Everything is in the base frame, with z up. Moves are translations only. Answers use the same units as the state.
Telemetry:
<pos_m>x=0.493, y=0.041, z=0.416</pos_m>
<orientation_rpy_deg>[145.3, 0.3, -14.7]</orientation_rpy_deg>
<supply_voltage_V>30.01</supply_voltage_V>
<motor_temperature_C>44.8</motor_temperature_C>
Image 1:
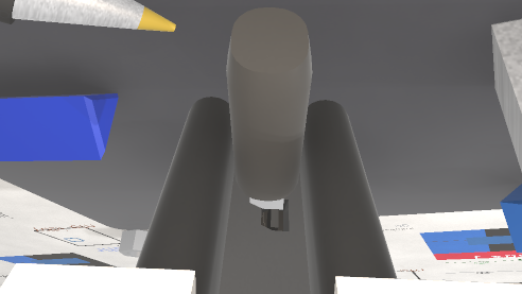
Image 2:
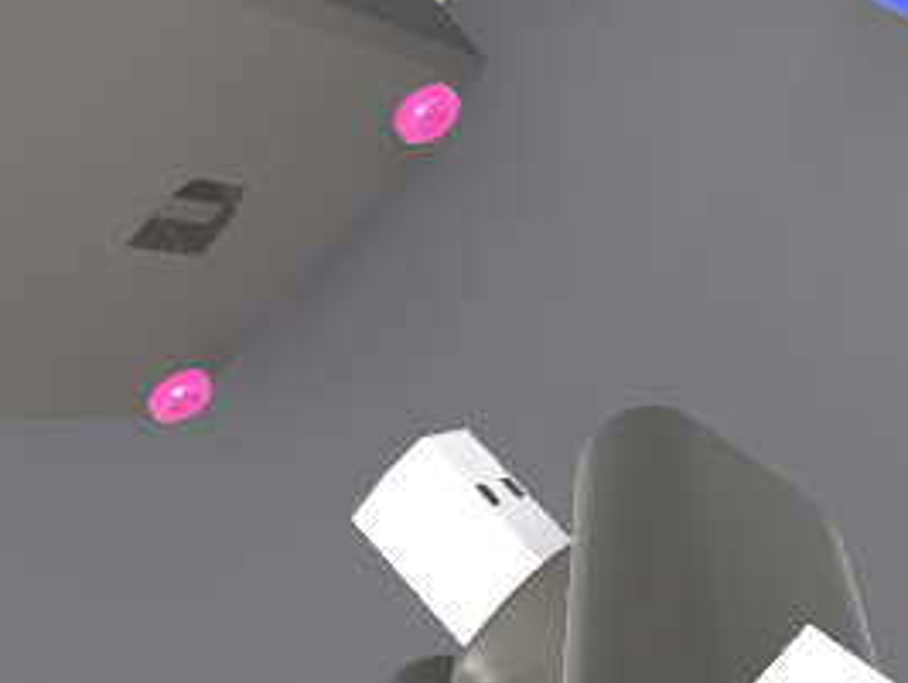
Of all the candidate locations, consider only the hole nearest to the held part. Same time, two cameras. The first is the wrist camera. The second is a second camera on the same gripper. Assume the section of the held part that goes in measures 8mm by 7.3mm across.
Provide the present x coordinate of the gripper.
0.493
